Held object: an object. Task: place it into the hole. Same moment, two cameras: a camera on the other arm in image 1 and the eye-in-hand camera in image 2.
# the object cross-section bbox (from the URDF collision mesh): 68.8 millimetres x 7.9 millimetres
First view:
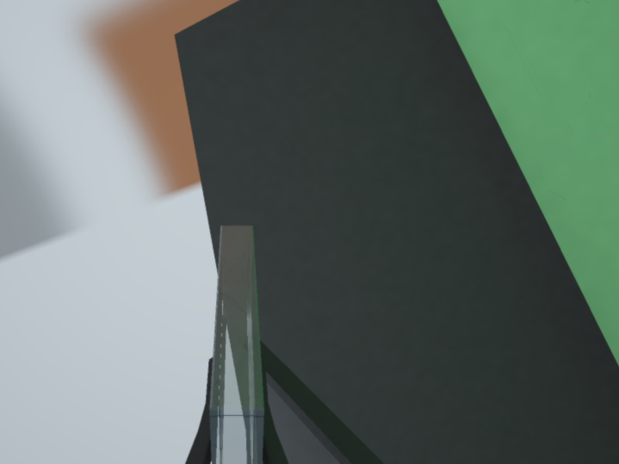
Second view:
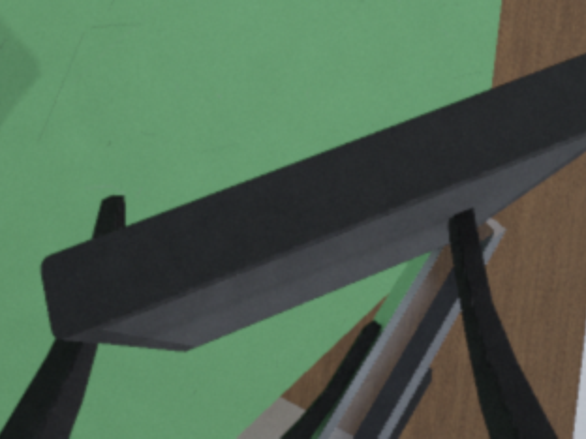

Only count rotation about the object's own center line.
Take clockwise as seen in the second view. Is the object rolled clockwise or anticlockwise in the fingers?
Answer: Anticlockwise
